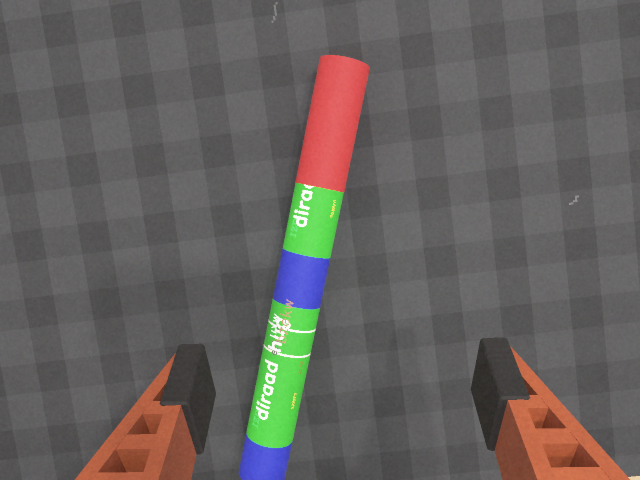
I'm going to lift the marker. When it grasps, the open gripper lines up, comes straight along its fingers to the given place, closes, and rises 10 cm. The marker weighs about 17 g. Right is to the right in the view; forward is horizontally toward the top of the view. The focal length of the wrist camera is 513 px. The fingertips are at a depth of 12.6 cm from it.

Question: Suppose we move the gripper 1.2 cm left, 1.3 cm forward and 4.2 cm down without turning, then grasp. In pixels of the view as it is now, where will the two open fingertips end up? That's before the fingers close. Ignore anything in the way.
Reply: (204, 288) and (403, 283)

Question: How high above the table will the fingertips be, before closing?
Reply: 1.1 cm

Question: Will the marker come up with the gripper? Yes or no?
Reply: Yes

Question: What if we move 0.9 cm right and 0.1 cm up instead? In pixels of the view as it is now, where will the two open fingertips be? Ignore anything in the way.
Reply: (246, 371) and (513, 366)

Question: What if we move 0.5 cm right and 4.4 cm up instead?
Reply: (174, 462) and (581, 457)

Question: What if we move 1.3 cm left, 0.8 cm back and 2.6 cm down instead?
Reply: (189, 365) and (406, 361)
